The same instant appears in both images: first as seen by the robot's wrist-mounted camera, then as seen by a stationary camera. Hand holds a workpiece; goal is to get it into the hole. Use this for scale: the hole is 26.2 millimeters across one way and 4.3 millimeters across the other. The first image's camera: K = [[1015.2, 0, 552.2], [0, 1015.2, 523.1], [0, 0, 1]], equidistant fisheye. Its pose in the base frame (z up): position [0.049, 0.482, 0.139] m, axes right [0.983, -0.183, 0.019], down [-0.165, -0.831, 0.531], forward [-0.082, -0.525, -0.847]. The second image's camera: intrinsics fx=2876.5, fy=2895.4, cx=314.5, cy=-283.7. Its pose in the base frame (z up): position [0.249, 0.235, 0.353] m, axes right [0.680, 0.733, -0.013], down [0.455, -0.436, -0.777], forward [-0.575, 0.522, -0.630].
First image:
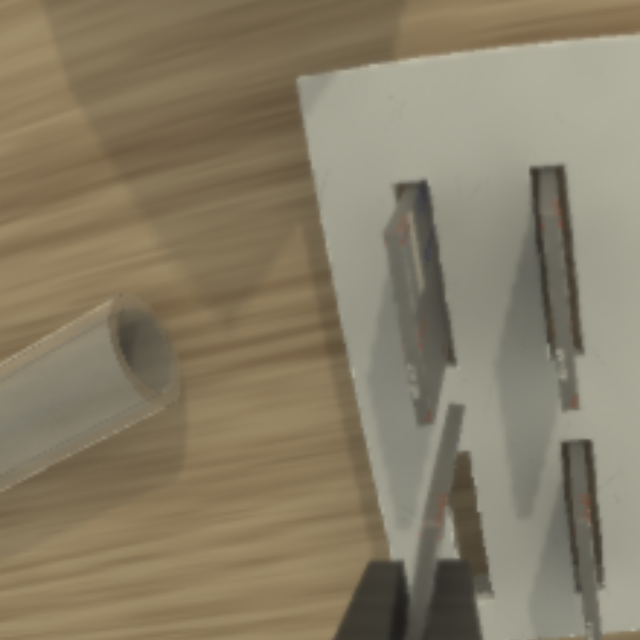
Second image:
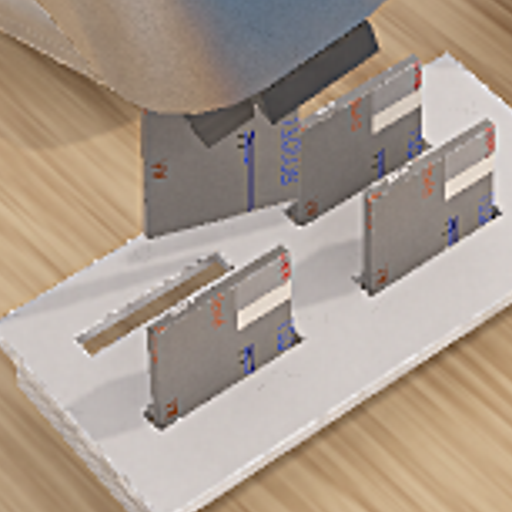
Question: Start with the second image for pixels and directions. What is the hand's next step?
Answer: Tilt the workpiece's back end 2.5° left and 2.2° toward the camera, pivoting on its leading end. Roll it 17.0° counterclockwise, as seen from its back end. Shift the workpiece 11 mm left and 8 mm toward the camera. Then slide it straight in.
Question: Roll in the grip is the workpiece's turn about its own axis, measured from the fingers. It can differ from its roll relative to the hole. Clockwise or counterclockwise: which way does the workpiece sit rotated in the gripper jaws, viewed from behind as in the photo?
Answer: Clockwise
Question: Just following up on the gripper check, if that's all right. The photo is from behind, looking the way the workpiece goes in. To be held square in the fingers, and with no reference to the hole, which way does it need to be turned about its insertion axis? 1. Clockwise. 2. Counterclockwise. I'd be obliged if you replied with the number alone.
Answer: 2
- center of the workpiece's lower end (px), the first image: (443, 485)
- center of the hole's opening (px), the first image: (467, 531)
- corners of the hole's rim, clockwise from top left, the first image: (438, 454), (469, 451), (493, 600), (466, 603)
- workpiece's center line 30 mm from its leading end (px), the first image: (419, 610)
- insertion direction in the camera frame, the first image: [-0.02, -0.53, 0.85]
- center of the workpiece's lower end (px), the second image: (220, 216)
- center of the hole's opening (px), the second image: (154, 302)
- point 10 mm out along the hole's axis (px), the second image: (151, 258)
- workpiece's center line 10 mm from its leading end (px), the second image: (220, 168)
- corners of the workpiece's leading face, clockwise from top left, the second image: (142, 231), (292, 191), (297, 201), (146, 241)
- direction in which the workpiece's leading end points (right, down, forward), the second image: [-0.03, 0.80, 0.60]
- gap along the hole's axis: 9 mm
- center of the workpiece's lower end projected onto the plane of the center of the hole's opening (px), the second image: (222, 255)
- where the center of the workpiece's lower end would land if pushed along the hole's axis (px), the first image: (448, 453)
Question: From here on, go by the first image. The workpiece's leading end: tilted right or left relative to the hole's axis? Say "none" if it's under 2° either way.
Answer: none
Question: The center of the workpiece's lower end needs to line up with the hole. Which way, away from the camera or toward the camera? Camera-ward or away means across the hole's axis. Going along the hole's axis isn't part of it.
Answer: away
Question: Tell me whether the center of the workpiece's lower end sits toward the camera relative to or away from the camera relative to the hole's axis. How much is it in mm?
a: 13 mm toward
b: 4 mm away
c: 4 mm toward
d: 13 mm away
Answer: a
